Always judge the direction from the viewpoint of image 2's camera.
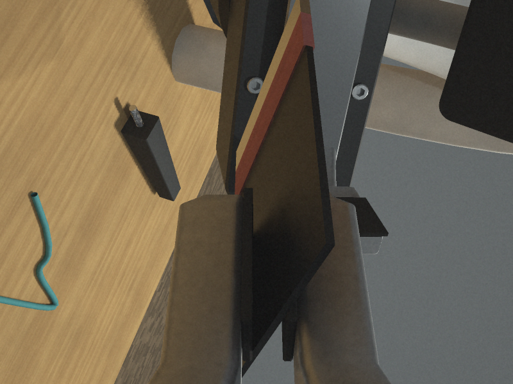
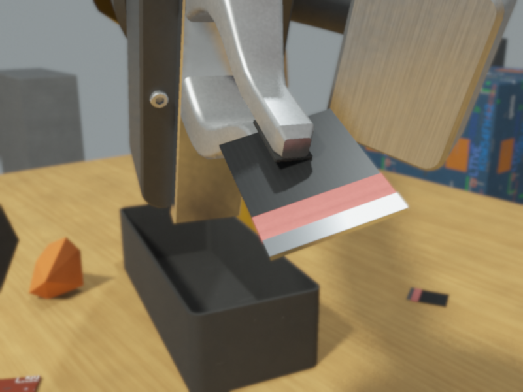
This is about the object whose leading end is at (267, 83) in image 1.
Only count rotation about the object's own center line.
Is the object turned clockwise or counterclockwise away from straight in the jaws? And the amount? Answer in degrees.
Counterclockwise, 17°
